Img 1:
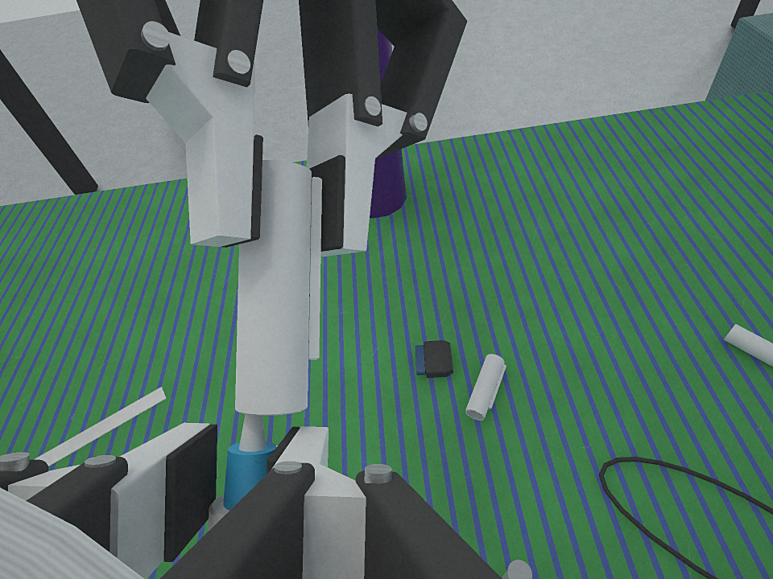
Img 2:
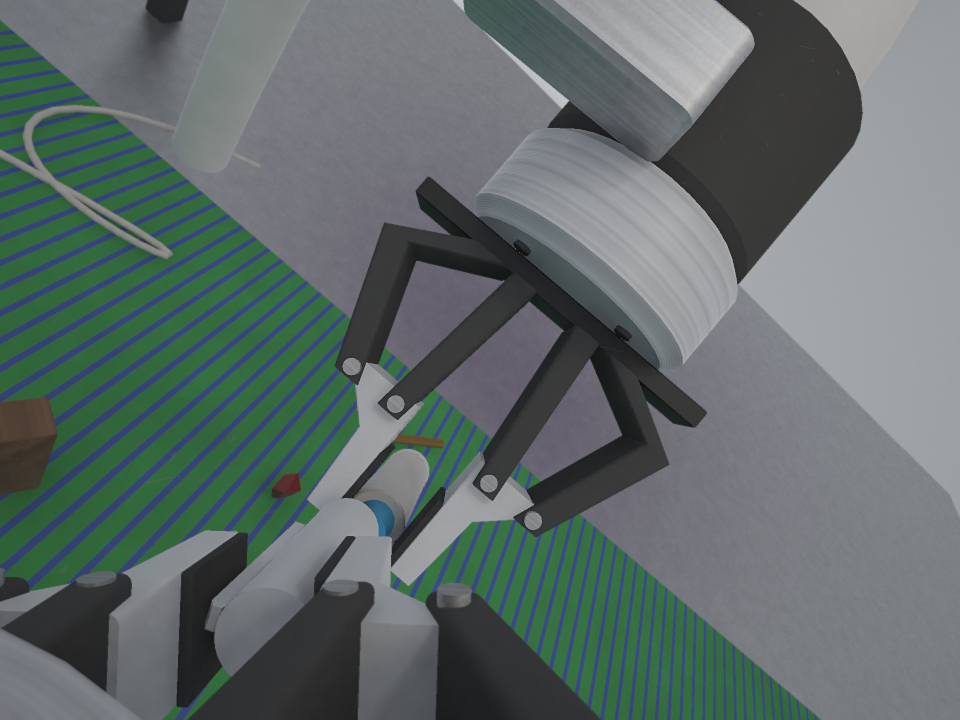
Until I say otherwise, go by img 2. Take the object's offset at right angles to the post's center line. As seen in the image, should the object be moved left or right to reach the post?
Right
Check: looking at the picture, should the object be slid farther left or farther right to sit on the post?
Farther right
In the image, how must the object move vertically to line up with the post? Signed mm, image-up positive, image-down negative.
-3 mm
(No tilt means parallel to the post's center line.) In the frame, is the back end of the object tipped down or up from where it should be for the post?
down
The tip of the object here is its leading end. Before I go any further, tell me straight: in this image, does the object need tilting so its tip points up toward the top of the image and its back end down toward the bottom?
No
